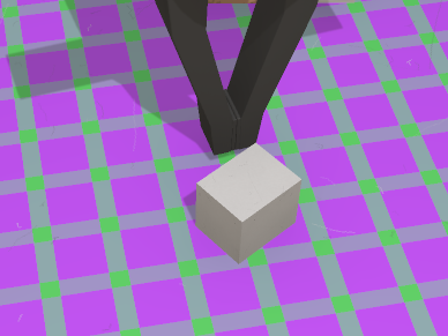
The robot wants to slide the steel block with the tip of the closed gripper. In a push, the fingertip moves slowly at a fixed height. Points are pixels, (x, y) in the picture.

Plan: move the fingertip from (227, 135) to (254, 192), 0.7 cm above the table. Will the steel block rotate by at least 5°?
Yes

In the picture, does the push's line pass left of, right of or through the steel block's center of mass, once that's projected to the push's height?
Right of it
